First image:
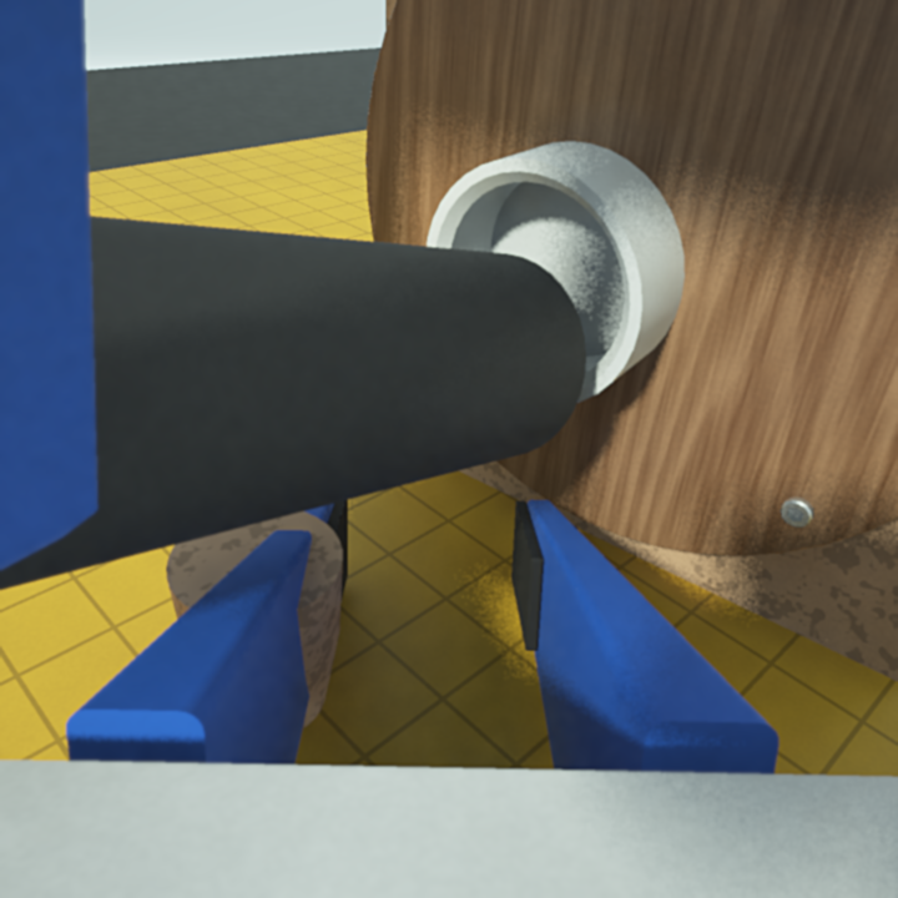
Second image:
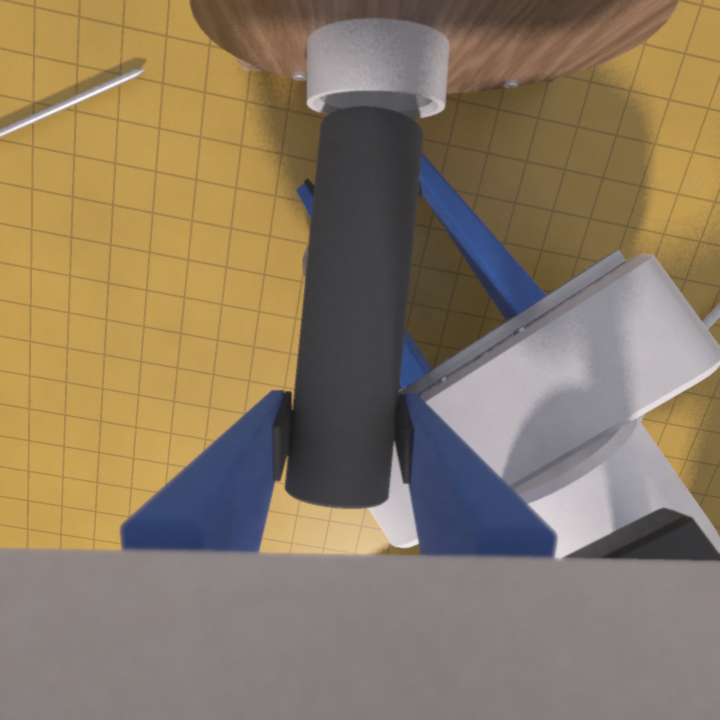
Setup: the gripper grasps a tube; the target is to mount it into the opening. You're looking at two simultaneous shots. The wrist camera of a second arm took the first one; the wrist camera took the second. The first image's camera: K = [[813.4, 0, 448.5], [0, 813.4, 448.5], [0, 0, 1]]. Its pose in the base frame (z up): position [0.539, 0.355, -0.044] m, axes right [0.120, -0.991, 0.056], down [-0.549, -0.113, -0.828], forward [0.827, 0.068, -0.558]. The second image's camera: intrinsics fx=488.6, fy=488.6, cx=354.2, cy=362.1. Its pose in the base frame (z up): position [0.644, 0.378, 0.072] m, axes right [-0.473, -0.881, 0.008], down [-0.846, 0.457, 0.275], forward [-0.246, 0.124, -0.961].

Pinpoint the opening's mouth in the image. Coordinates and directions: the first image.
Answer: [524, 290]

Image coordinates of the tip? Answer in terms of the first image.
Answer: [496, 356]

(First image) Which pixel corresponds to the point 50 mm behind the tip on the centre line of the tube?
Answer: [272, 375]

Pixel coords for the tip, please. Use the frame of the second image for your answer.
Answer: [371, 134]

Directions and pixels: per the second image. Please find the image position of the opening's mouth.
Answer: [375, 106]

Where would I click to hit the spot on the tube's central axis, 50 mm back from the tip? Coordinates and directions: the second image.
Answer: [357, 279]

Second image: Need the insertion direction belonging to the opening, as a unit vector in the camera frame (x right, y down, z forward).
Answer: [0.03, -0.96, -0.27]

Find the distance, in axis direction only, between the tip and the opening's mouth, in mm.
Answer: 6 mm

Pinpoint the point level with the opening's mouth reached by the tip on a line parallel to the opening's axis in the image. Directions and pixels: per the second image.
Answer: [372, 113]

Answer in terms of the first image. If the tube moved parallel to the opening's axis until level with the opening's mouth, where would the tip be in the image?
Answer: [515, 344]

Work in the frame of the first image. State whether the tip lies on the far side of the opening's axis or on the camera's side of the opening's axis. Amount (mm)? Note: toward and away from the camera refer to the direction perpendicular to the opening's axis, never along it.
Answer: far side, 8 mm

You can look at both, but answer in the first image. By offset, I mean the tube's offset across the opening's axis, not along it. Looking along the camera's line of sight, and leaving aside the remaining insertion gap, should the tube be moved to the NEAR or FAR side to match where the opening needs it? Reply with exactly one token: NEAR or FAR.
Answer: NEAR

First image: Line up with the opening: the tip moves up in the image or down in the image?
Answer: up

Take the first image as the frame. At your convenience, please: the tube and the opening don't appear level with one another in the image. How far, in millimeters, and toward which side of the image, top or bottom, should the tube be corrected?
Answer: Toward the top, 8 mm

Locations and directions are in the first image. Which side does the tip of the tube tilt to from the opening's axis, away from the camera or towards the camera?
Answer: away

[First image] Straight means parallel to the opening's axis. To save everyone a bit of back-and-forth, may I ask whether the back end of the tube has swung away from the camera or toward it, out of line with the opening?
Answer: Toward

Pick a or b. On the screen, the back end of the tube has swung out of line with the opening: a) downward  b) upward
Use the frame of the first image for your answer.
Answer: b

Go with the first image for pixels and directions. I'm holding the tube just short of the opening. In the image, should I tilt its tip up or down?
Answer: Up

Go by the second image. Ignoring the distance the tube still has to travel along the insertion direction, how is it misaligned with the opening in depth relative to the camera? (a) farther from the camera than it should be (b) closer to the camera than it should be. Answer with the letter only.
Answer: a
